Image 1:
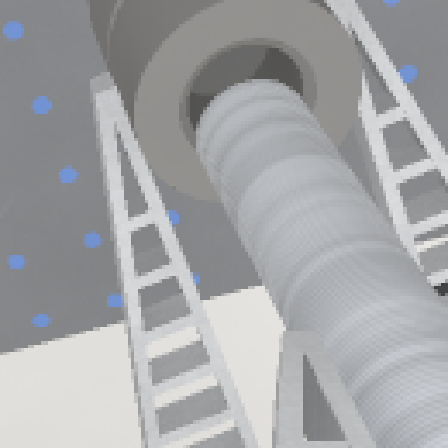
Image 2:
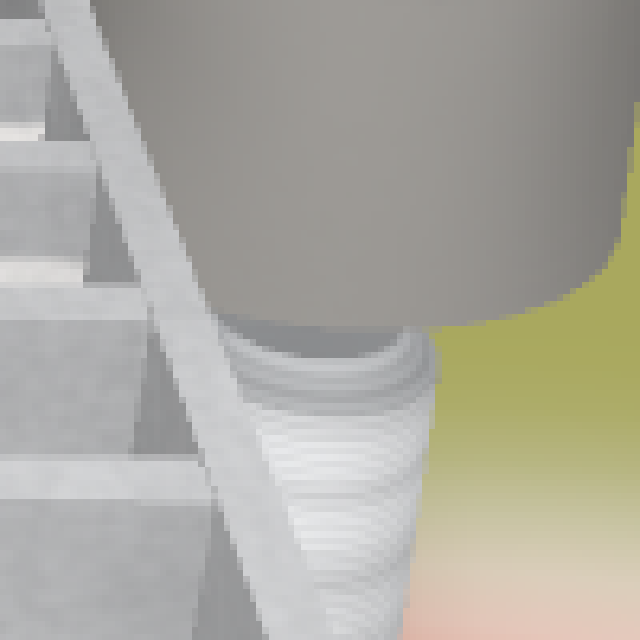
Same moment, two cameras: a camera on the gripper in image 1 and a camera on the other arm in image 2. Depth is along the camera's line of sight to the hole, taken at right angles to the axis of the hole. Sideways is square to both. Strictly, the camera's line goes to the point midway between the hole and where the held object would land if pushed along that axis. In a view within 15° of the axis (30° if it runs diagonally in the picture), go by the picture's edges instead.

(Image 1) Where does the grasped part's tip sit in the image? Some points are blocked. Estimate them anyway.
(247, 125)
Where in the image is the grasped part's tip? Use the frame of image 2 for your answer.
(305, 308)
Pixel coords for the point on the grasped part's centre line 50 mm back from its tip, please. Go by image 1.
(393, 368)
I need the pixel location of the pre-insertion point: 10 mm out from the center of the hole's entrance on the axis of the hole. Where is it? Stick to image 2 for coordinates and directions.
(285, 351)
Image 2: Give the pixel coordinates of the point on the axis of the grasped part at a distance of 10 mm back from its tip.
(286, 468)
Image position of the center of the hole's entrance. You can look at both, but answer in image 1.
(248, 103)
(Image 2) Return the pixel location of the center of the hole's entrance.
(300, 178)
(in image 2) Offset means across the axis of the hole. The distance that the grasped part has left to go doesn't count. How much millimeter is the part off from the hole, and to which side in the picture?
1 mm to the right
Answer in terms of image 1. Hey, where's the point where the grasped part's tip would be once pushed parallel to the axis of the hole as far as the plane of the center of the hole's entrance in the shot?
(229, 91)
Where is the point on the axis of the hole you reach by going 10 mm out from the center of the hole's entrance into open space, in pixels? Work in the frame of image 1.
(269, 141)
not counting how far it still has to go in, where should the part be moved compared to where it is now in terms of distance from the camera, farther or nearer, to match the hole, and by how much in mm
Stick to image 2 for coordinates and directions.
nearer, 3 mm
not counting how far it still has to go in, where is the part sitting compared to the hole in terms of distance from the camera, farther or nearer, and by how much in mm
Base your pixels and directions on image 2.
farther, 3 mm
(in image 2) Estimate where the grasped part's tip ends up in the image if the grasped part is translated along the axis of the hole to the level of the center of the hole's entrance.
(319, 153)
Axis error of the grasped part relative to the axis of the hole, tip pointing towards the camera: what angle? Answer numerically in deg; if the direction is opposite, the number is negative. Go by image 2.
+1
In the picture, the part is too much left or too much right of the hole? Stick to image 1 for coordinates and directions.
Too much left
